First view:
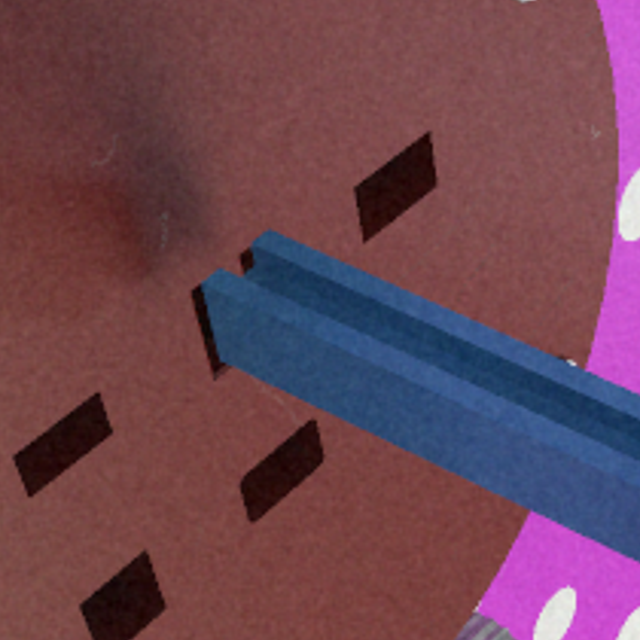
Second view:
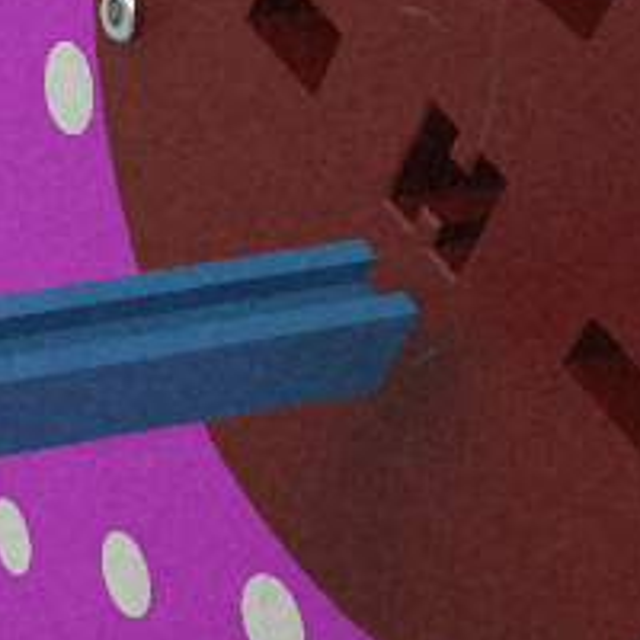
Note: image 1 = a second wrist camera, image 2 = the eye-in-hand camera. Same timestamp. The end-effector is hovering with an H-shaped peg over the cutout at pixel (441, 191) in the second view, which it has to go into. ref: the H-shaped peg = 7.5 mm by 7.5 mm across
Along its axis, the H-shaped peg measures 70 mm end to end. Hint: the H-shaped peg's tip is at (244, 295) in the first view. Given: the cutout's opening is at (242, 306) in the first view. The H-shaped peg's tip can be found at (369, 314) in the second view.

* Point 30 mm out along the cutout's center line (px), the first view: (540, 451)
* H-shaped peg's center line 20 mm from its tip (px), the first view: (458, 394)
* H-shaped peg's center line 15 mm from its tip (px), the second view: (176, 346)
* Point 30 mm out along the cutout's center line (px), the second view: (50, 270)
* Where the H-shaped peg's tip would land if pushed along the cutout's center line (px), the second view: (438, 299)
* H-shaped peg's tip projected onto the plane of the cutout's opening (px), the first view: (189, 268)
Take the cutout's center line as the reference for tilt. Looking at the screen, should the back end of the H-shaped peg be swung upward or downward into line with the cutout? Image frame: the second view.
downward
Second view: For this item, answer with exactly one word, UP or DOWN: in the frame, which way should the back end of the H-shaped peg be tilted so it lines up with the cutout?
DOWN
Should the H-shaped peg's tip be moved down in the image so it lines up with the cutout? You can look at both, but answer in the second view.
No
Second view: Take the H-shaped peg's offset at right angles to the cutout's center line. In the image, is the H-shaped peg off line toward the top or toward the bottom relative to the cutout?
Toward the bottom
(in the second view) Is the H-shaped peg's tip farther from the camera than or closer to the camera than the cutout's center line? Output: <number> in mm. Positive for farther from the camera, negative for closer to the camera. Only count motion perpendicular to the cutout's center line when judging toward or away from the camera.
2.3
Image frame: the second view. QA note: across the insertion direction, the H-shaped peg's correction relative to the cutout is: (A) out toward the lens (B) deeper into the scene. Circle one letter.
A
